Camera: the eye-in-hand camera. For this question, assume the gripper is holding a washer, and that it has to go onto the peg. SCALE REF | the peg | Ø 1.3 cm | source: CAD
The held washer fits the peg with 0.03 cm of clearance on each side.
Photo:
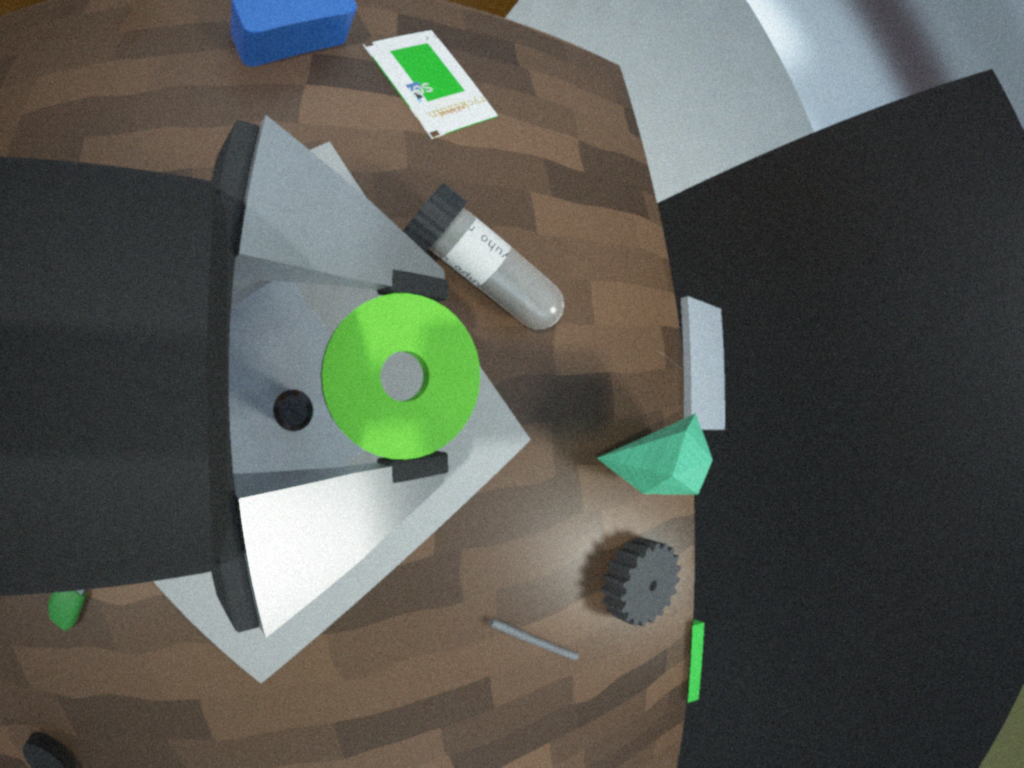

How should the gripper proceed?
Tilt the washer's top 5° toward the top of the picture, pivoting on its lower end. Shift the washer 28.9 mm to the left and 10.0 mm toward the bottom of the picture. Then slide it straight on.
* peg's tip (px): (293, 410)
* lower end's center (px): (399, 376)
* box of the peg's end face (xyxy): [279, 395, 307, 425]
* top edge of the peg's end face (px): (293, 395)
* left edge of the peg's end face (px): (279, 409)
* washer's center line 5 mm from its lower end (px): (404, 376)
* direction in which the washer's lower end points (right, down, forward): [-0.51, 0.00, 0.86]
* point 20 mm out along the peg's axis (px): (293, 409)
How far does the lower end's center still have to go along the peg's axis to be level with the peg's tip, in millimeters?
Unclear from nearly end-on: probably 16 to 30 mm. A side view would settle it.
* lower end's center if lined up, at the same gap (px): (293, 409)
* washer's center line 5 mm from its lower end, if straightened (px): (404, 374)
